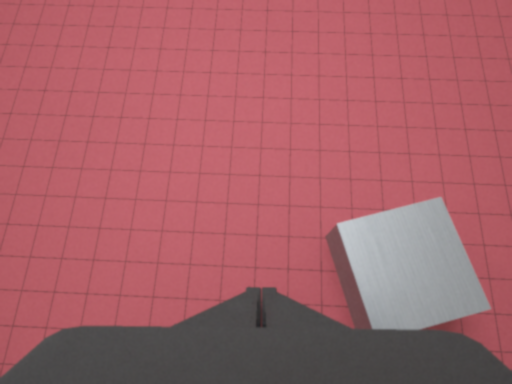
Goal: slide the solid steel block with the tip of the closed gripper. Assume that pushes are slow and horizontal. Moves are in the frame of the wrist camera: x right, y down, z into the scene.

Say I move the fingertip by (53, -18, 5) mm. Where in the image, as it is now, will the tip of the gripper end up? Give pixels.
(389, 258)

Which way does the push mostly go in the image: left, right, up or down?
right

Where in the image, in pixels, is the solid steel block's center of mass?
(397, 268)

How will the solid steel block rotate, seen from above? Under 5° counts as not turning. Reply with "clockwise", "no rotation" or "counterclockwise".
clockwise
